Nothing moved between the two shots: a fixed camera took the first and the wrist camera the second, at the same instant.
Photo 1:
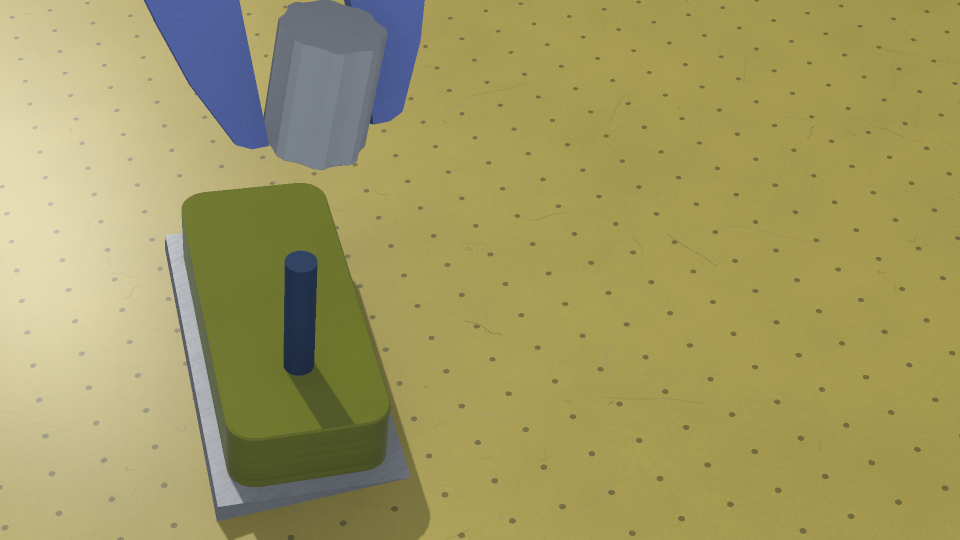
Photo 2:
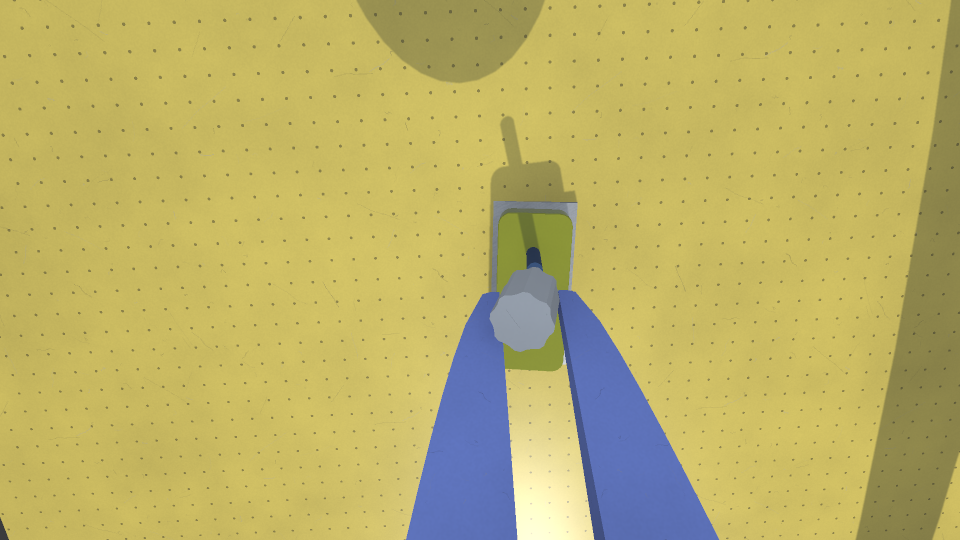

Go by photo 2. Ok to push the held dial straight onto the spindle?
Not yet. Swing the held dial's back end 8 deg to the right and 2 deg toward the viewer, pivoting on its leading end. Move the held dial 1.6 mm to the right. Then guide it straight on.
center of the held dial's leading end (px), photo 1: (313, 141)
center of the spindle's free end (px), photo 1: (301, 261)
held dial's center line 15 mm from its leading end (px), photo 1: (326, 63)
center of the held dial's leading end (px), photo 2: (531, 293)
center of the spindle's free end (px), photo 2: (534, 270)
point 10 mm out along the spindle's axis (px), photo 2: (535, 278)
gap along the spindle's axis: 26.7 mm
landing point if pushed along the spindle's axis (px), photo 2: (530, 270)
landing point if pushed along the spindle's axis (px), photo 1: (309, 260)
